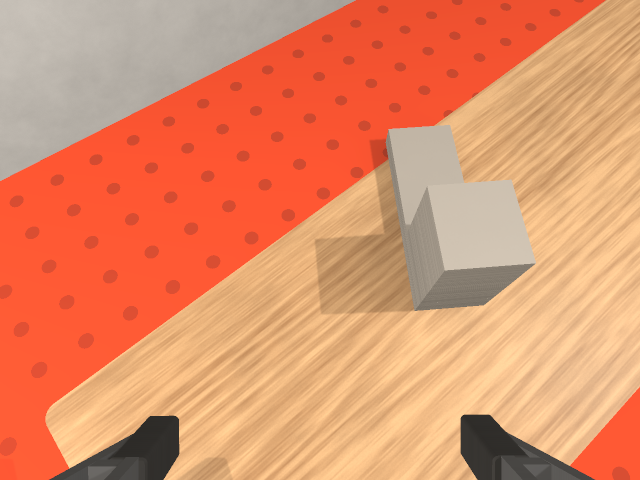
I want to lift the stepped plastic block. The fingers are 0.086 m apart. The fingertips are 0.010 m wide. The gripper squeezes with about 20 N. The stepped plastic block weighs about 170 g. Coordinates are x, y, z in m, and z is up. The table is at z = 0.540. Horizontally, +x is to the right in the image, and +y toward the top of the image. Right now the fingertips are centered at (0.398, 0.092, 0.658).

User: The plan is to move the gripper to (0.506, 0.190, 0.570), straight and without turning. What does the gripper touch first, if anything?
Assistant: The stepped plastic block

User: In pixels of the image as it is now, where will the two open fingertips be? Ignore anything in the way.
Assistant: (433, 250) and (582, 249)

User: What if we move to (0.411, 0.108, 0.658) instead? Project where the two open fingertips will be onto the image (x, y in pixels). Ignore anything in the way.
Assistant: (228, 381) and (496, 380)

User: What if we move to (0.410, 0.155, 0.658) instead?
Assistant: (236, 246) and (472, 246)

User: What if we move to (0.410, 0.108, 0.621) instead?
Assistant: (242, 392) and (460, 391)

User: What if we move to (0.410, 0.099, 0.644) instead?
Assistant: (228, 413) and (481, 412)

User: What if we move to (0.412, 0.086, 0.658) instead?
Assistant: (224, 457) and (509, 455)

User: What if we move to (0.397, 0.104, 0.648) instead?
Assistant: (190, 396) and (445, 395)

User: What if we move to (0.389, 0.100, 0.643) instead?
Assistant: (169, 413) and (419, 411)
